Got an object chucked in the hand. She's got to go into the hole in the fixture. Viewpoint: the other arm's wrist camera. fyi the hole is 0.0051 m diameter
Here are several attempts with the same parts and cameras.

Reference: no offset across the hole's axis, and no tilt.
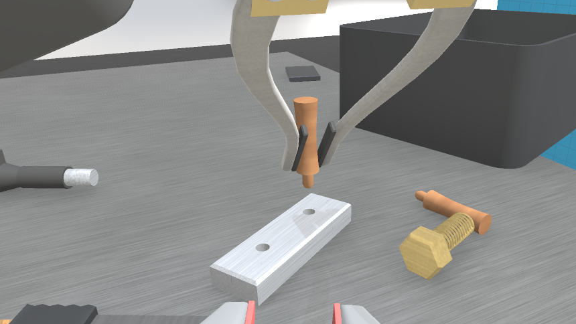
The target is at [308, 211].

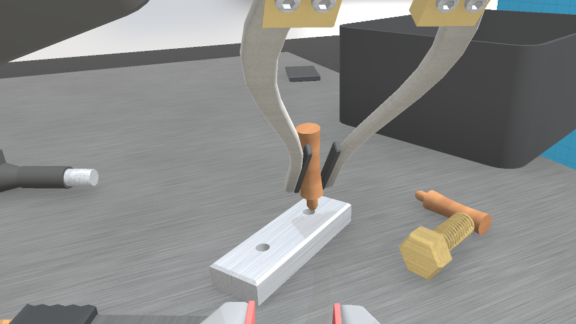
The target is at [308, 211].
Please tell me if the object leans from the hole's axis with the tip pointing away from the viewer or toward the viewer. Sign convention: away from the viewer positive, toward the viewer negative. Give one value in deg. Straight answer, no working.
7

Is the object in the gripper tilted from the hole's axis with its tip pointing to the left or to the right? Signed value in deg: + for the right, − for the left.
2

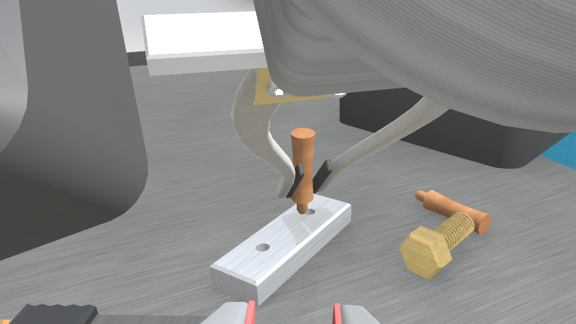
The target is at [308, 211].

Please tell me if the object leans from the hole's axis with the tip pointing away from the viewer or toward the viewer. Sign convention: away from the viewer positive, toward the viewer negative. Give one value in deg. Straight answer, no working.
6

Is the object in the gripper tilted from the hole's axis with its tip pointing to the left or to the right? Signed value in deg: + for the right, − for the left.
-2

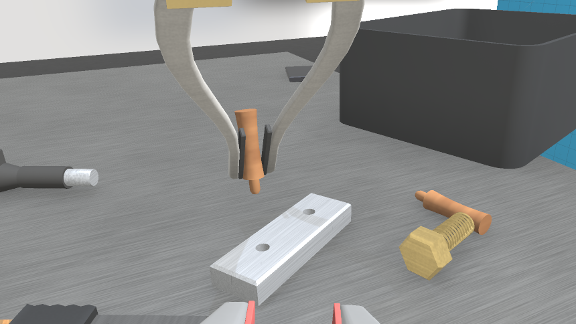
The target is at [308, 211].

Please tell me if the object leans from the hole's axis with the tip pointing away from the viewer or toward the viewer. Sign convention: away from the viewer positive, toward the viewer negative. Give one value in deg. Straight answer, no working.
-10

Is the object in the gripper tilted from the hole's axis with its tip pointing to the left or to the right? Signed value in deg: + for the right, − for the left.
3

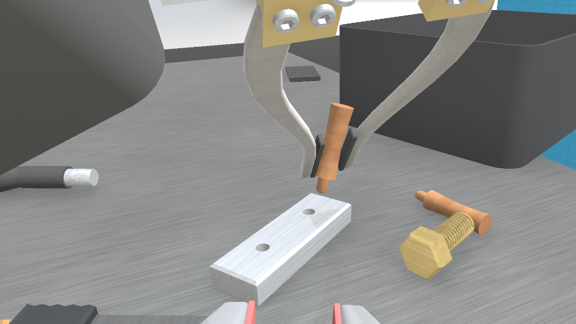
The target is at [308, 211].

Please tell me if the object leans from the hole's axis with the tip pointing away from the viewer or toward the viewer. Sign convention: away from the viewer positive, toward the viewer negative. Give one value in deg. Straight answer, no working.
-7

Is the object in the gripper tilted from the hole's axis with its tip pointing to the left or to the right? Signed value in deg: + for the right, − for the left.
-14

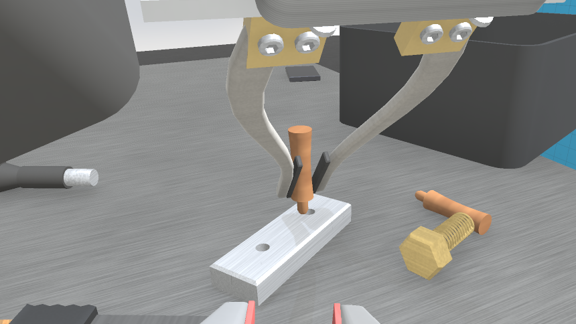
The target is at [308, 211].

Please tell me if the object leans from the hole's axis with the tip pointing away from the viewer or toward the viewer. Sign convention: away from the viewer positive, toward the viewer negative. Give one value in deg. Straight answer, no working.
0

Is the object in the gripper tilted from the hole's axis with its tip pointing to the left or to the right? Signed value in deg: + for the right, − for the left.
0

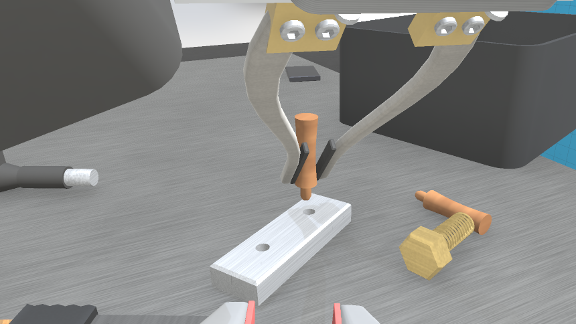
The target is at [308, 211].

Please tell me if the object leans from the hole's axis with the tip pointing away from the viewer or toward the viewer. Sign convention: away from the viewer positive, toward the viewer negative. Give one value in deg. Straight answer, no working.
1

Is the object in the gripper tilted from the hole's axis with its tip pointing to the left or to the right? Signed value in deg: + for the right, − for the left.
-2

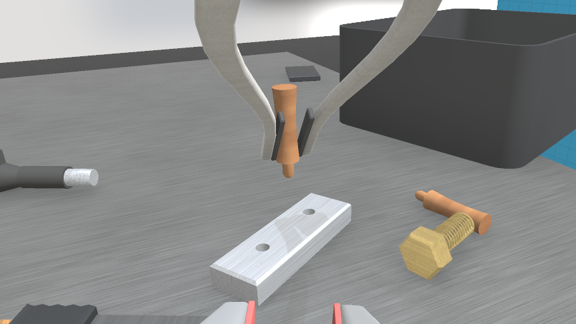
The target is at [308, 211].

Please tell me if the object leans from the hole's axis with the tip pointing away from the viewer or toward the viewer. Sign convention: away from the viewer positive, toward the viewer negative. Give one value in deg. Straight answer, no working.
0

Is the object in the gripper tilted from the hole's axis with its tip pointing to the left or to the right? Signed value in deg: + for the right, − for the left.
0
